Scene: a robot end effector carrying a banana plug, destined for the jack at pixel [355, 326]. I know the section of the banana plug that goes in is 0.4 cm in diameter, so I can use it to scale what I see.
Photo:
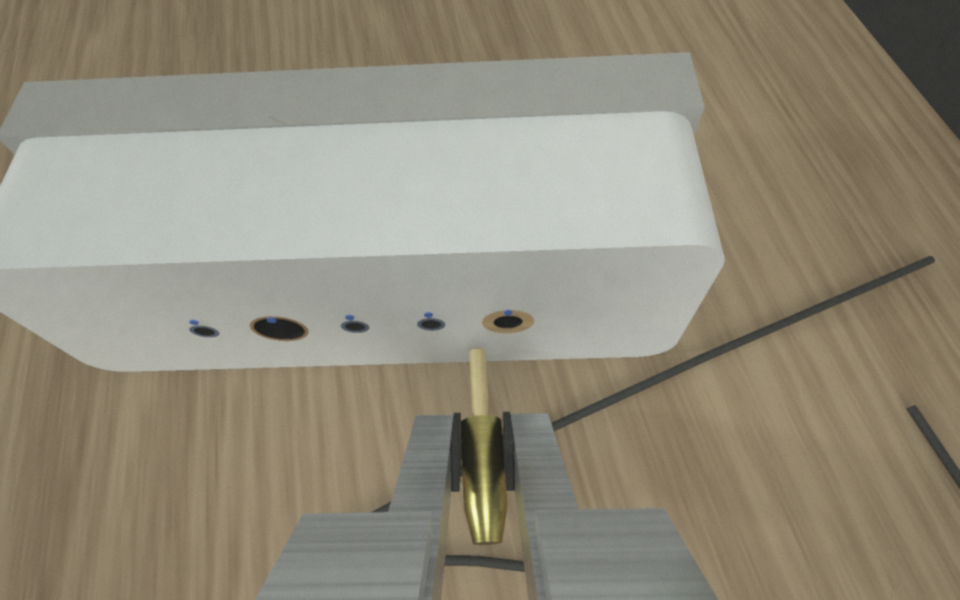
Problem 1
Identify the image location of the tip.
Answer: (477, 350)

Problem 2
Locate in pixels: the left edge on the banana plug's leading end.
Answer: (471, 350)

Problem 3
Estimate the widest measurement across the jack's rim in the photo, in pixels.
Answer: 20 px

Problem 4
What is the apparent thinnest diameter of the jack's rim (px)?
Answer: 9 px

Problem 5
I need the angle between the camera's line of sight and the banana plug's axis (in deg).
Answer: 65.9 deg

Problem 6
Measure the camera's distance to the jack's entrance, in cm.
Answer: 14.0 cm

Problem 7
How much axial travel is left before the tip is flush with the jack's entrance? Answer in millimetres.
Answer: 1.8 mm

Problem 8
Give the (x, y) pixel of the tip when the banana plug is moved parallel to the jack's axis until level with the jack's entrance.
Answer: (477, 343)

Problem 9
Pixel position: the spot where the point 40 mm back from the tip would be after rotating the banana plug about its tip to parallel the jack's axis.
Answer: (479, 522)

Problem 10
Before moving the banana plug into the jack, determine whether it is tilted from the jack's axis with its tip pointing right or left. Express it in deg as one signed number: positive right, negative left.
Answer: -2.1

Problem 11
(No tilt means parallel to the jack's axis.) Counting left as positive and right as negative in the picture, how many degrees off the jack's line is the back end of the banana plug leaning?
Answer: -2.1°

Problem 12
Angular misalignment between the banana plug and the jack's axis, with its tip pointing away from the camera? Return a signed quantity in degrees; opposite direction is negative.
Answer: 0.4

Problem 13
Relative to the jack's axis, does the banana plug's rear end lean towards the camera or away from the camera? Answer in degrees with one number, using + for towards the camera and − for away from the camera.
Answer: 0.4

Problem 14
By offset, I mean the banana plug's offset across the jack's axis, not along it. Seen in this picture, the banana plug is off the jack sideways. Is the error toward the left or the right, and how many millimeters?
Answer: Toward the right, 29.1 mm

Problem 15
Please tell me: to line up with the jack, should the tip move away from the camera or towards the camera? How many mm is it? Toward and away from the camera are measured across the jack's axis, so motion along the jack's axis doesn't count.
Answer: towards, 7.0 mm

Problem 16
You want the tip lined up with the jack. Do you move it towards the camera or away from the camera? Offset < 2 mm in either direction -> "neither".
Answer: towards
